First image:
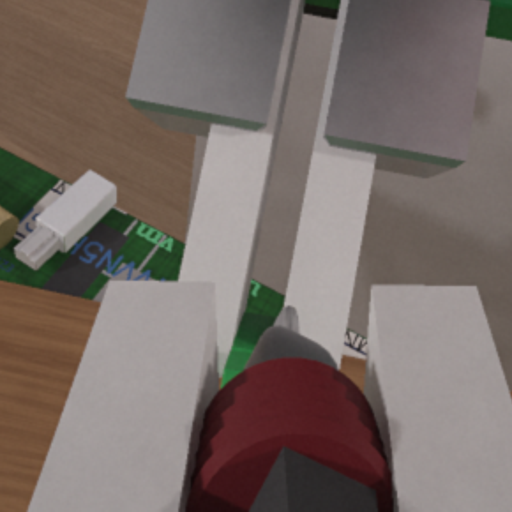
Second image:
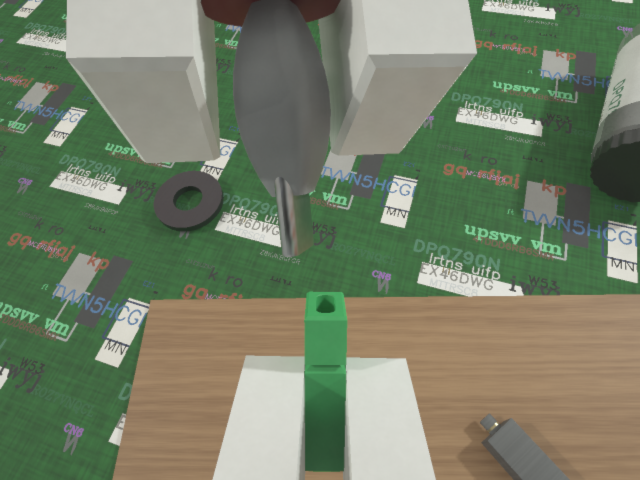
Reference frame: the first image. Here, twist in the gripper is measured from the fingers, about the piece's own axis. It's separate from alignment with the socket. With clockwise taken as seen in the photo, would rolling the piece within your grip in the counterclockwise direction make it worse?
No

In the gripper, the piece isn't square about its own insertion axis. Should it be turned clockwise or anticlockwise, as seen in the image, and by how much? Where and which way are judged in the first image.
anticlockwise, 27°

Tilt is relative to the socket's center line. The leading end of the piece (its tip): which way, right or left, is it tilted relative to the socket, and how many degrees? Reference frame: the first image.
Left, 5°

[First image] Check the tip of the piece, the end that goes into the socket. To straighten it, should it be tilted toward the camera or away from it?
Away from it

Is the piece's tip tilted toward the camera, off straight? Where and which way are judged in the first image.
Yes.

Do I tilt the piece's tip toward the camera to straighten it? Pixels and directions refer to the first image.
No.

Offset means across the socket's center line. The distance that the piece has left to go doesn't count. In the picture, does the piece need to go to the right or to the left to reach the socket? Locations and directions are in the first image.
It needs to go to the left.

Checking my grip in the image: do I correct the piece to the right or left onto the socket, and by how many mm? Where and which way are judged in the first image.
Left, 2.2 mm

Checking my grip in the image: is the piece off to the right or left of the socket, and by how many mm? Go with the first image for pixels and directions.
Right, 2.2 mm

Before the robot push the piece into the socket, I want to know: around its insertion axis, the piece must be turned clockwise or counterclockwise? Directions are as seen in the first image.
Counterclockwise

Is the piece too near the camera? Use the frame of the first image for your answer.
Yes

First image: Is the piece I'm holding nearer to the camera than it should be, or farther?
It's nearer than it should be.

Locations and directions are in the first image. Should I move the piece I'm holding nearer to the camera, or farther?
I should move it farther.
